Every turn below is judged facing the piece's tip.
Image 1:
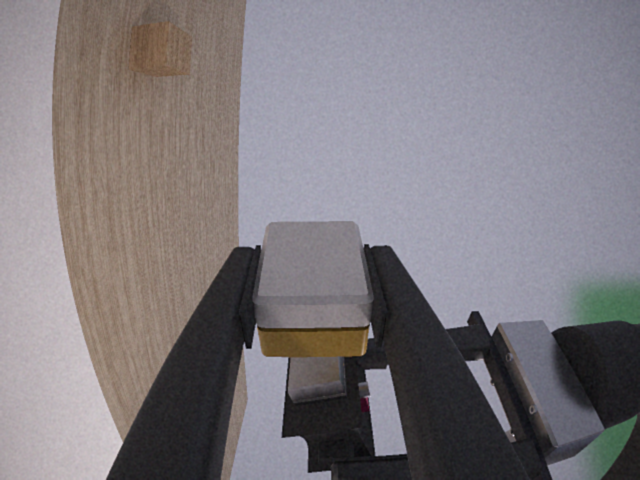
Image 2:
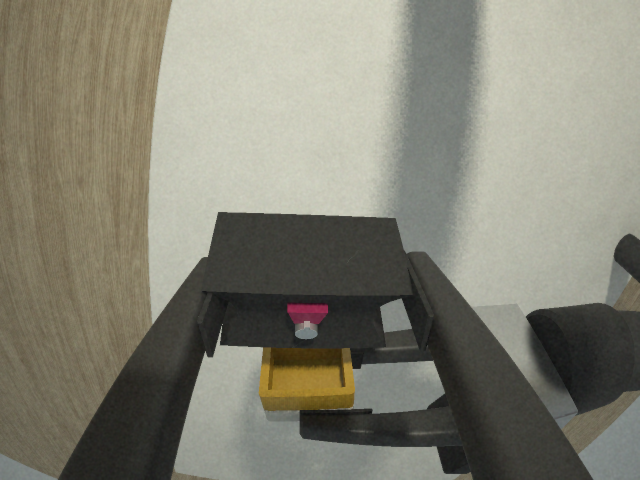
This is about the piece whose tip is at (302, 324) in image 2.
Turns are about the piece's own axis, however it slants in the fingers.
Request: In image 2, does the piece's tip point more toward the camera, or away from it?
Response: Away
